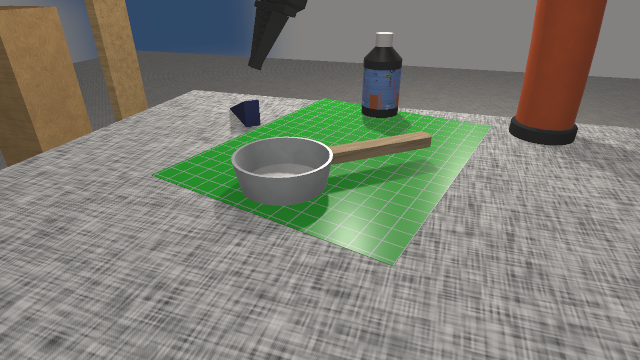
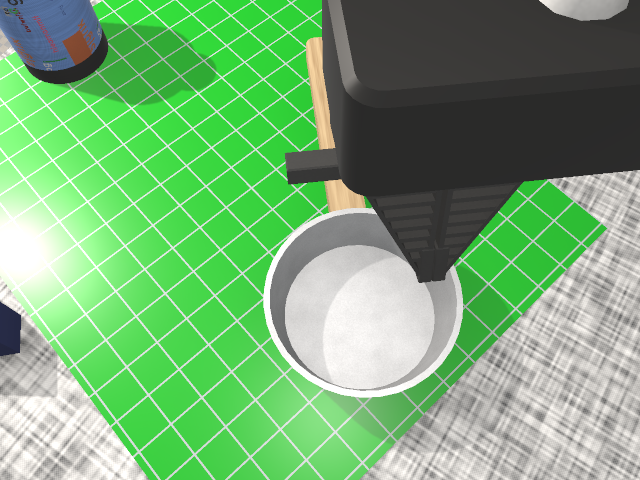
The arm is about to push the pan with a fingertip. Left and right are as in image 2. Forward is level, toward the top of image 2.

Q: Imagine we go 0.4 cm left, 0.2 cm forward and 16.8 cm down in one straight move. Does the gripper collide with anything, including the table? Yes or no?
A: Yes
